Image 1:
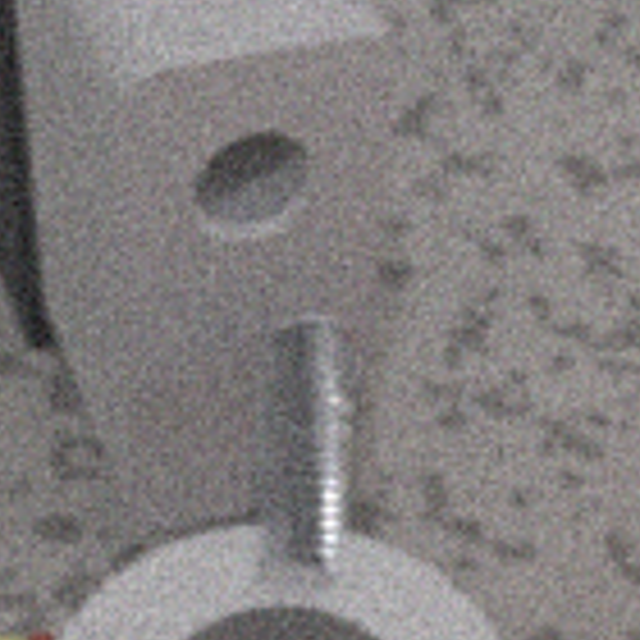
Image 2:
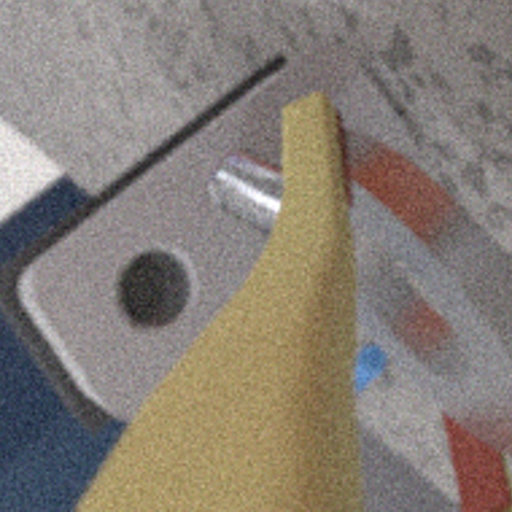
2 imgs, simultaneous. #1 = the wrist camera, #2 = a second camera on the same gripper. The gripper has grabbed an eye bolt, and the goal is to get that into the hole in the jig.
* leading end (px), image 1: [313, 347]
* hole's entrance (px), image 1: [255, 187]
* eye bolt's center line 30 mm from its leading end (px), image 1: [296, 580]
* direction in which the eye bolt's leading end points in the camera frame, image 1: [0.00, -0.81, 0.58]
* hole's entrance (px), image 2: [156, 288]
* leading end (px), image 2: [237, 179]
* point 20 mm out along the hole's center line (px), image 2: [182, 287]
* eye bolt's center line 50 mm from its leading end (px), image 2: [435, 296]
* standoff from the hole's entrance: 4 mm
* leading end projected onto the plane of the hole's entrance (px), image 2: [230, 182]
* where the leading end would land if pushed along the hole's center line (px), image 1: [297, 316]
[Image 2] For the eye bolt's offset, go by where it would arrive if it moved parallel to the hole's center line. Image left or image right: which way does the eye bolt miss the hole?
Image right
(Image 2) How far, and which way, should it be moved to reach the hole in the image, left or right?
11 mm left
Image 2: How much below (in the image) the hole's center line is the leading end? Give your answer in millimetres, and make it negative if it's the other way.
-16
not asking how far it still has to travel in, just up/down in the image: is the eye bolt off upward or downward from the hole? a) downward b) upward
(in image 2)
b
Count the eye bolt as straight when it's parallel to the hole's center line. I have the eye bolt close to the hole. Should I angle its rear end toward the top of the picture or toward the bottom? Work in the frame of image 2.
Top
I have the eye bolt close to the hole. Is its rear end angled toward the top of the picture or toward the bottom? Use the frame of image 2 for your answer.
Bottom
